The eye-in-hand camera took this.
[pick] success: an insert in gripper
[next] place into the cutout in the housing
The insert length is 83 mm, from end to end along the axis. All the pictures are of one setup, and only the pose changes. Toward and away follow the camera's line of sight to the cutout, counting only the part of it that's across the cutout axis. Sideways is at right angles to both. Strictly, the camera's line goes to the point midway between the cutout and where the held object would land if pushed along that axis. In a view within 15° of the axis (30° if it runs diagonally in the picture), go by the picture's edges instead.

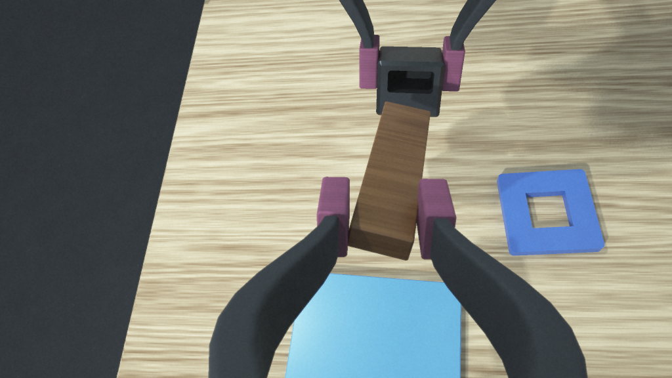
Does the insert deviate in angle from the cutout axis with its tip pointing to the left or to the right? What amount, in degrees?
6 degrees right
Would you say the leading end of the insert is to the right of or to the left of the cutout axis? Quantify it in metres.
0.002 m left
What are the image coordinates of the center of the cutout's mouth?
(410,82)
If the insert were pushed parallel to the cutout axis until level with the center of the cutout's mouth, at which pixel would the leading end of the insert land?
(405,90)
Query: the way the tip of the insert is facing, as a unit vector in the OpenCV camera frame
[0.20, -0.60, 0.77]

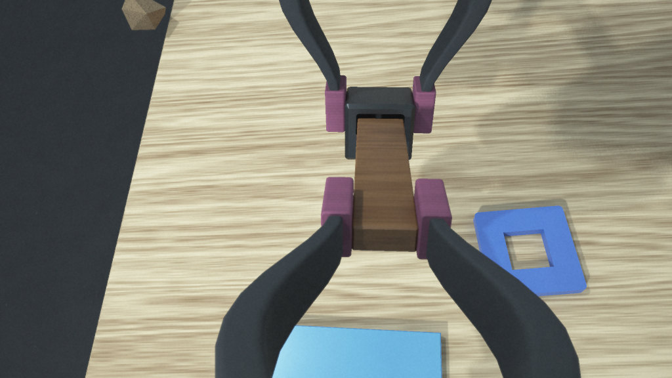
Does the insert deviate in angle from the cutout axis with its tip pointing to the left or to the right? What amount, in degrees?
0 degrees
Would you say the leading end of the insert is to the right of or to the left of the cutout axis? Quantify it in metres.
0.000 m
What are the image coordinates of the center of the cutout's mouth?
(380,125)
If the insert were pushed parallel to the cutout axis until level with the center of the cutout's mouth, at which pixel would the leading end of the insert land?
(380,125)
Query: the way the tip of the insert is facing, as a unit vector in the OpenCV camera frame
[0.05, -0.52, 0.85]

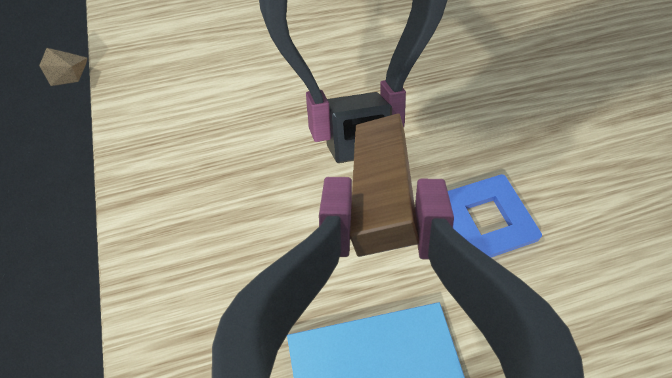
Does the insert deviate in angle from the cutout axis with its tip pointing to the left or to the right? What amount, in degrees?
17 degrees right
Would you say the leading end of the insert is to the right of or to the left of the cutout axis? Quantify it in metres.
0.002 m left
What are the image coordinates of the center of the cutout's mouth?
(364,127)
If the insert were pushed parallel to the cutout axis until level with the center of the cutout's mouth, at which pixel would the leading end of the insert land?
(362,107)
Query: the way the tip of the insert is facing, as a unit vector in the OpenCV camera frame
[0.05, -0.52, 0.85]

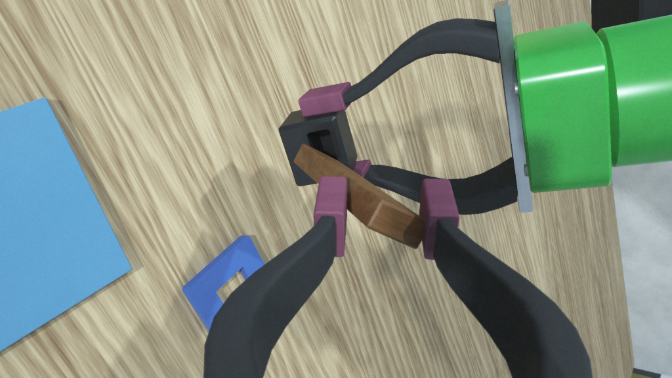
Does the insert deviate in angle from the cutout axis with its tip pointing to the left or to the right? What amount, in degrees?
23 degrees left
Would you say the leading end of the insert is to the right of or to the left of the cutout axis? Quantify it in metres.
0.001 m left
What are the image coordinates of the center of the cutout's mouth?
(323,152)
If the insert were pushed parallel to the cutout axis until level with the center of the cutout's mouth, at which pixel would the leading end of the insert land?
(319,154)
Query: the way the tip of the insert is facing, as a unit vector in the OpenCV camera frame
[-0.35, -0.29, 0.89]

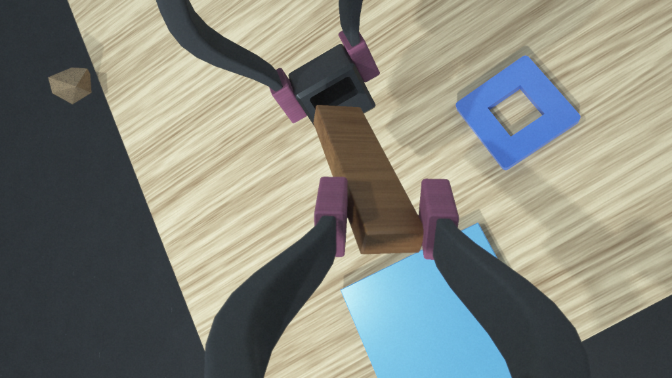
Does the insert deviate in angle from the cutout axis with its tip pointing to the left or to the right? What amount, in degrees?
0 degrees
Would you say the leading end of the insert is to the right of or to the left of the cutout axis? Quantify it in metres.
0.002 m left
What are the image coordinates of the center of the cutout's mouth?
(334,96)
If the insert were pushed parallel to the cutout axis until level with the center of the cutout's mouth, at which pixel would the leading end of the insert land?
(326,92)
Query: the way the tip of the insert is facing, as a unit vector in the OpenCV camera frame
[-0.22, -0.60, 0.77]

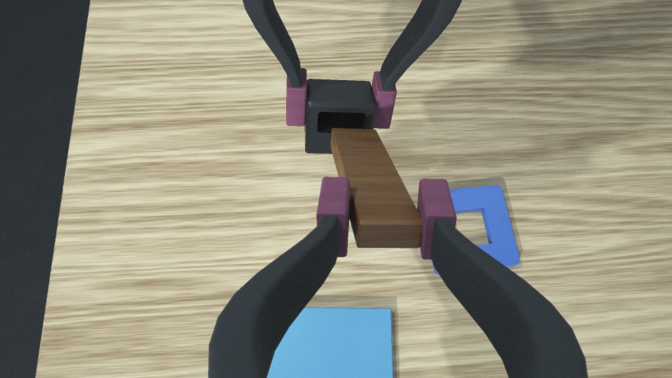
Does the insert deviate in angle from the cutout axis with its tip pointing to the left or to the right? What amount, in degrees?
4 degrees left
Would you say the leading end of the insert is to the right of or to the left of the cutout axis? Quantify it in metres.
0.004 m right
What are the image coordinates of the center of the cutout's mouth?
(341,123)
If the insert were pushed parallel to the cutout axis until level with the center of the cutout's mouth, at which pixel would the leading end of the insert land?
(351,130)
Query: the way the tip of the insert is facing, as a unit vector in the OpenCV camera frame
[-0.11, -0.45, 0.88]

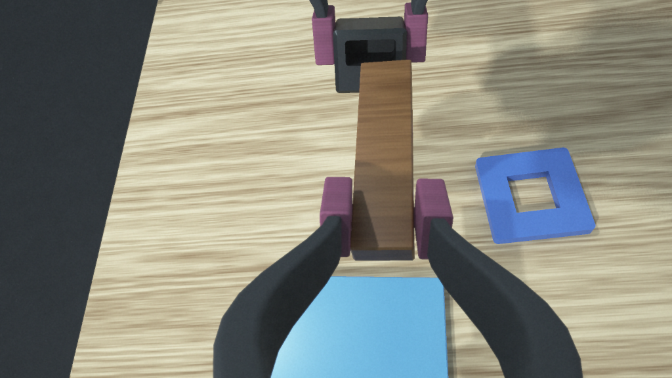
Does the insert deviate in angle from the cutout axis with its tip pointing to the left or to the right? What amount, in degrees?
3 degrees right
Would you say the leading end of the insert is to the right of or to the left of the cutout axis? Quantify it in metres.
0.006 m right
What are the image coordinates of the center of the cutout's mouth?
(370,52)
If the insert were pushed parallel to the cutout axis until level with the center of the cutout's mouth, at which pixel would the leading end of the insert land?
(385,57)
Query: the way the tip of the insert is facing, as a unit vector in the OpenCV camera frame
[0.07, -0.85, 0.52]
